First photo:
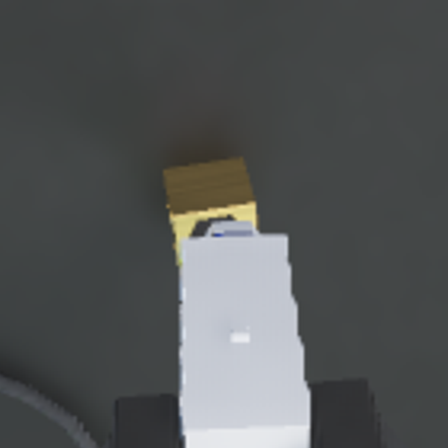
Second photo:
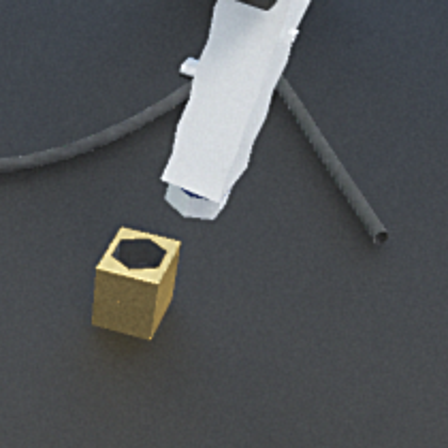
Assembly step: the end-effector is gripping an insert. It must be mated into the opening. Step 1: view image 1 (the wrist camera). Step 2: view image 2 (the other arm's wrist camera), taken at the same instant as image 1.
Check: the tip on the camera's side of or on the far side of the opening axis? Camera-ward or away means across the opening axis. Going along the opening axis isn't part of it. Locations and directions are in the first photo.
camera's side

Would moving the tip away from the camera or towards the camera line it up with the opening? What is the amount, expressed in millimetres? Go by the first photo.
away, 11.4 mm

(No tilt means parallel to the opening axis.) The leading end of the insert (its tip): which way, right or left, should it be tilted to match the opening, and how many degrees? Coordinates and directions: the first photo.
Left, 5°

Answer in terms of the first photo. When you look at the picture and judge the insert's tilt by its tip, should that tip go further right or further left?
The tip should go further left.

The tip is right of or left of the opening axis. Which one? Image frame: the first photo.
right

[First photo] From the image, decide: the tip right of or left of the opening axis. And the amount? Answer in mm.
right, 2.6 mm

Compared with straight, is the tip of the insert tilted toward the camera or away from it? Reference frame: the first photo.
The tip is tilted 8° away from the camera.

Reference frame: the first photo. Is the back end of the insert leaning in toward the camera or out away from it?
toward
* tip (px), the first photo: (232,247)
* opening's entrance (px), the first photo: (217,241)
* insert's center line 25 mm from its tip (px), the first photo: (237,321)
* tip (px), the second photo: (194,203)
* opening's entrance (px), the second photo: (139,253)
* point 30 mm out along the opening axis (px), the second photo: (153,139)
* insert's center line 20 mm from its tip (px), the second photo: (223,119)
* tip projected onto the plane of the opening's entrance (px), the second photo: (183,269)
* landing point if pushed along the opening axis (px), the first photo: (219,194)

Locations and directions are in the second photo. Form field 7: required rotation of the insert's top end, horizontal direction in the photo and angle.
Left, 9°
